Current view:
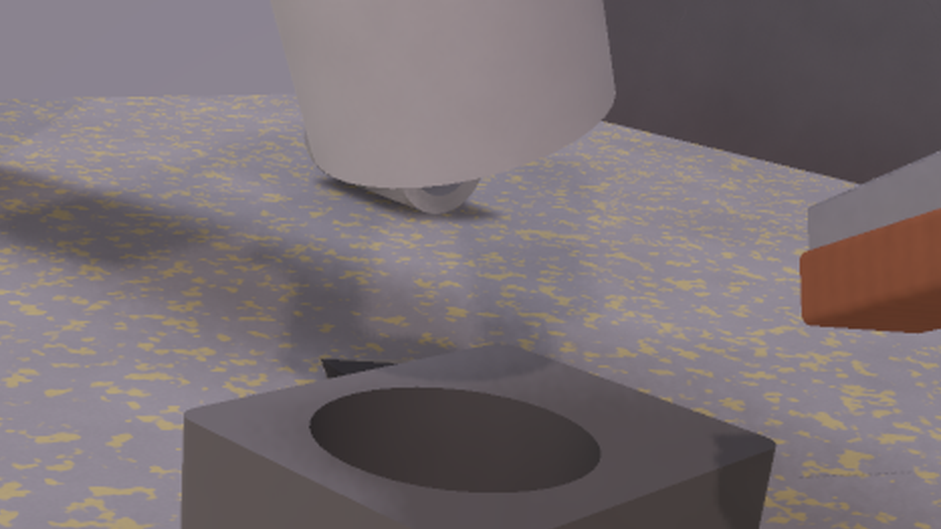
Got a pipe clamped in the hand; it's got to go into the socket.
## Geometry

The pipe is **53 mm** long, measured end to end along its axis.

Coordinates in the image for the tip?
(462, 117)

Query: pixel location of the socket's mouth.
(455, 435)

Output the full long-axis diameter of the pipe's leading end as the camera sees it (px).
308 px

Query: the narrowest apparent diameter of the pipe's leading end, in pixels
117 px

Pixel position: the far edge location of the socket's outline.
(459, 389)

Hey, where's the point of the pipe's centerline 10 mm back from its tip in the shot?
(443, 28)

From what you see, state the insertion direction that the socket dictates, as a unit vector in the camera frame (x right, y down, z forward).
[-0.10, 0.91, 0.41]

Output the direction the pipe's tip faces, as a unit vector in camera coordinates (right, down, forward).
[0.19, 0.77, 0.60]

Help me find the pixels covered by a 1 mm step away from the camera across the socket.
2.8

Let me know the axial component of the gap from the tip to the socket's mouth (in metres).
0.037 m

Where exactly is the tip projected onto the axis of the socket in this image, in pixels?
(490, 119)

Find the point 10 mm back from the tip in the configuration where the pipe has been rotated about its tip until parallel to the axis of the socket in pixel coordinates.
(471, 22)

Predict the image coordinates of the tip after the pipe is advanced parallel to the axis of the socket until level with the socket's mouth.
(429, 433)

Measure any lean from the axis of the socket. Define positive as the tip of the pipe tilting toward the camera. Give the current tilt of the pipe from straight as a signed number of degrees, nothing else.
-14

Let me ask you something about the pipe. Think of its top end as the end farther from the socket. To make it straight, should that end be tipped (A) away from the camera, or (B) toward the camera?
A

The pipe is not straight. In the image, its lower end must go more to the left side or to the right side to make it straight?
left

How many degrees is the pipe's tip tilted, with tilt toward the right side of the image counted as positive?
17°
